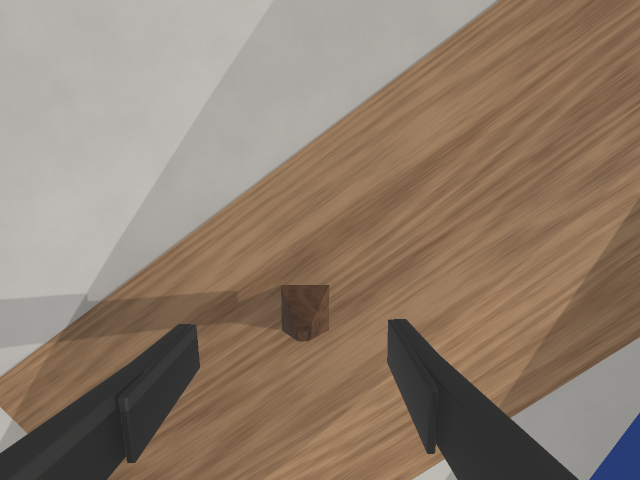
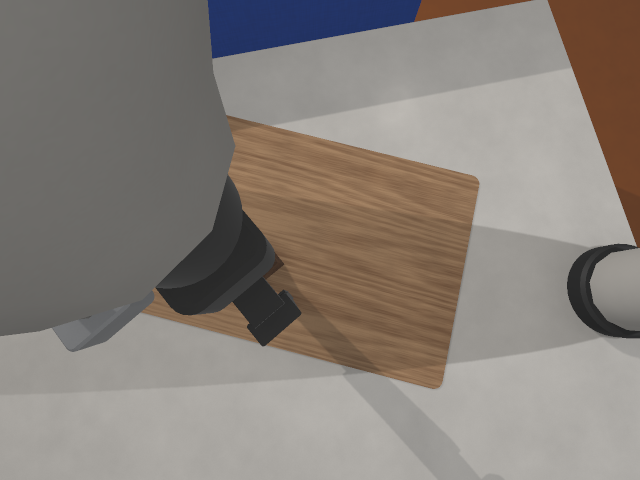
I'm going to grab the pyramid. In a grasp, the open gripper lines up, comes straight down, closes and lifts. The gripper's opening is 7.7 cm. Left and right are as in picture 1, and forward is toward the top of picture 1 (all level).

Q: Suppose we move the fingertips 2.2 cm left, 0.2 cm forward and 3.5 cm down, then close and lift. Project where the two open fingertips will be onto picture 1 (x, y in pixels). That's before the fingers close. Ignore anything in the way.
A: (184, 307) and (330, 304)

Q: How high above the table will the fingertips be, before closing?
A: 2.2 cm

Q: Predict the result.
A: It's held firmly, and lifts cleanly.

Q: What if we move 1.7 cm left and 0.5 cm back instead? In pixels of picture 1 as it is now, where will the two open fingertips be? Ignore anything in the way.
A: (158, 358) and (346, 353)

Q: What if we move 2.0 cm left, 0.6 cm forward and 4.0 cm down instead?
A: (191, 297) and (332, 293)

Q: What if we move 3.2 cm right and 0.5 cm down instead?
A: (278, 338) and (457, 334)

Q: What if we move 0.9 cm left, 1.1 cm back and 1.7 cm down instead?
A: (195, 348) and (357, 344)

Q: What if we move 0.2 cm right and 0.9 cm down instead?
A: (211, 334) and (386, 330)

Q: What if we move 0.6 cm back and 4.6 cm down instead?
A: (232, 313) and (366, 310)
